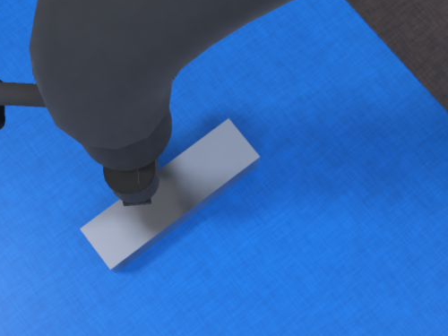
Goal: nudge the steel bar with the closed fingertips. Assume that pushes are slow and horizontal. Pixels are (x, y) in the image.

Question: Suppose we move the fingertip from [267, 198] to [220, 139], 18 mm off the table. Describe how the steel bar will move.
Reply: It slides, and turns counterclockwise by about 25° (seen from above).

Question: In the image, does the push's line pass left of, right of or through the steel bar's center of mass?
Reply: Right of it

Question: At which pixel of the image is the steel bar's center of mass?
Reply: [172, 196]
